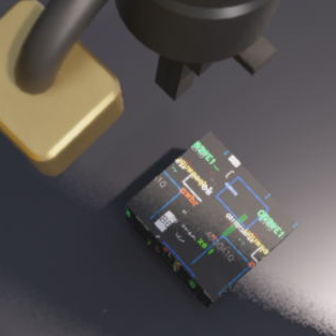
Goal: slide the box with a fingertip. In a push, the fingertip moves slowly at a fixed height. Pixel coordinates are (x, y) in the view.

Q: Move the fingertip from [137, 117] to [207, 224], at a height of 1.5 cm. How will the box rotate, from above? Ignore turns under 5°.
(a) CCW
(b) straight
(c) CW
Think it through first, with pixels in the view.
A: In the view, it goes mostly down.
The center of mass is at [208, 222].
The push's line passes through the center of mass.
Pushing down, through the center of mass, slides it with almost no turn.
Answer: b
